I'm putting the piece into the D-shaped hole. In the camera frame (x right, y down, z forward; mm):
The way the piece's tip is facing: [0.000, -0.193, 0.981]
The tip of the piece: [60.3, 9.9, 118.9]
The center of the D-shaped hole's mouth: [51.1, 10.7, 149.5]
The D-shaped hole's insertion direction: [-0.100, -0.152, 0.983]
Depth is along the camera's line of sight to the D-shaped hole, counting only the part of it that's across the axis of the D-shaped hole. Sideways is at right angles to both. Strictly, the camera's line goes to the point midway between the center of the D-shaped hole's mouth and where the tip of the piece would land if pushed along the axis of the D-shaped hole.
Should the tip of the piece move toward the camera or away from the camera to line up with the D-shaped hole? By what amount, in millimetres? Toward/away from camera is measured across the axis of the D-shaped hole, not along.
toward, 3.3 mm
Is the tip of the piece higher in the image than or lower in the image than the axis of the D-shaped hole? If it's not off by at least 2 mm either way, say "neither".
higher
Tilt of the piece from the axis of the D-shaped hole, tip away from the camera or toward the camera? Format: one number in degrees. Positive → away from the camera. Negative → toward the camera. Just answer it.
4
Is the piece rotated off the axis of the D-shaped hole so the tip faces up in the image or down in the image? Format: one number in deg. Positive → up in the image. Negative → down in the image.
4
